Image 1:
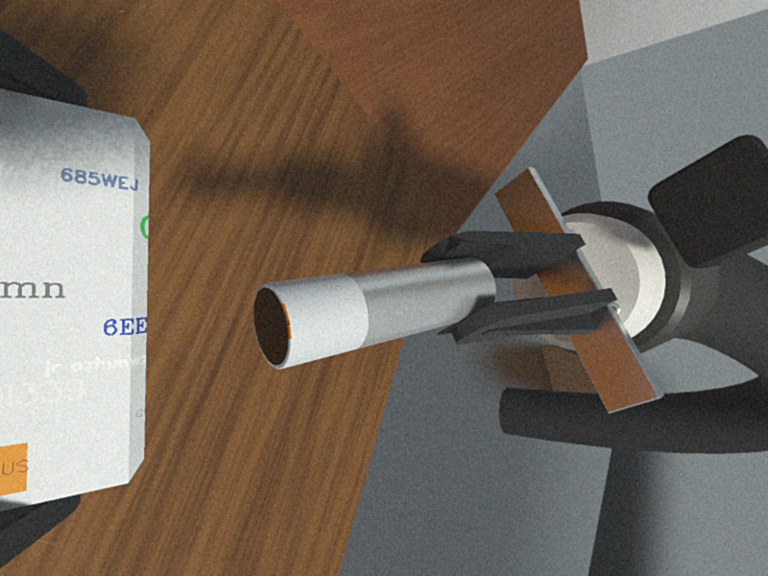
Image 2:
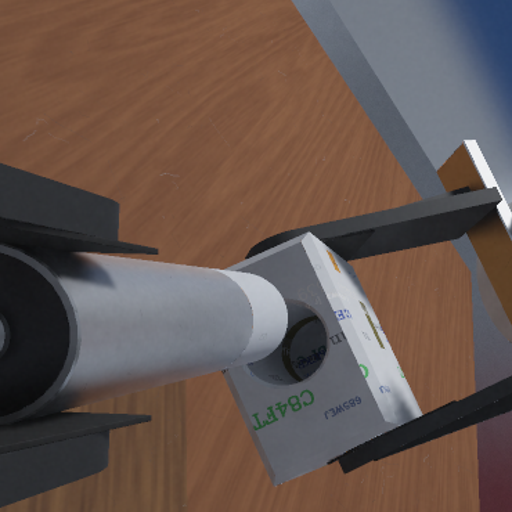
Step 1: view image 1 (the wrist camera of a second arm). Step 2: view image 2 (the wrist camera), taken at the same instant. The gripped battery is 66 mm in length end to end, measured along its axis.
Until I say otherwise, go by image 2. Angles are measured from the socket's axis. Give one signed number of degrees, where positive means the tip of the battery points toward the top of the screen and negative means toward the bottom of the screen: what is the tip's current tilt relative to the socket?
7.3

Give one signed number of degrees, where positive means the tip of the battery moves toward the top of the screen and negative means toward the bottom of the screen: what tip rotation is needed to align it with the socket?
-7.3

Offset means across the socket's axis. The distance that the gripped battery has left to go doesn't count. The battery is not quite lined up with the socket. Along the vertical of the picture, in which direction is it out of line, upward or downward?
Upward

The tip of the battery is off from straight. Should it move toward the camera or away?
toward

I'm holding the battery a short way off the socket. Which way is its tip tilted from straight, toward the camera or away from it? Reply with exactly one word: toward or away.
away
